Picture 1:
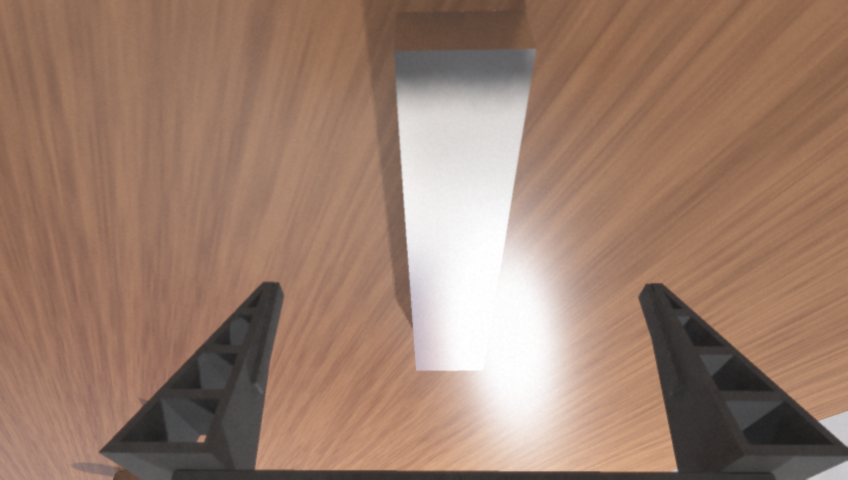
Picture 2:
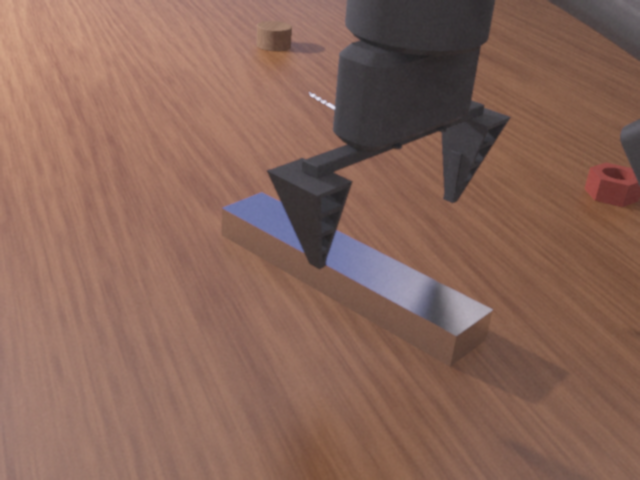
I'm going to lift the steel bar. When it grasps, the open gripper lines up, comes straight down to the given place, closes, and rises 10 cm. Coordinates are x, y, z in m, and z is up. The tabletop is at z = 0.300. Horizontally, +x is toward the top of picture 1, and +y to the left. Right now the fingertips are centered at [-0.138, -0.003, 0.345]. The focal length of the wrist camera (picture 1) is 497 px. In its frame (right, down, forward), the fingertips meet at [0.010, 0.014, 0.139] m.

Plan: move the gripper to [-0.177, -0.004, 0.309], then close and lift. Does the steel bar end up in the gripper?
Yes.

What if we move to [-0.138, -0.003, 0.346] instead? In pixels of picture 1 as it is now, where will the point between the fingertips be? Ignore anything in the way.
[461, 292]

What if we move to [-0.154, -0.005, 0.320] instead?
[461, 252]

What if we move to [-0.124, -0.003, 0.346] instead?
[464, 263]

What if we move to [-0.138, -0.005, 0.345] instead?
[467, 289]

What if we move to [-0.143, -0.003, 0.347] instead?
[460, 304]

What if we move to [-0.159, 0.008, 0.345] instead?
[423, 326]
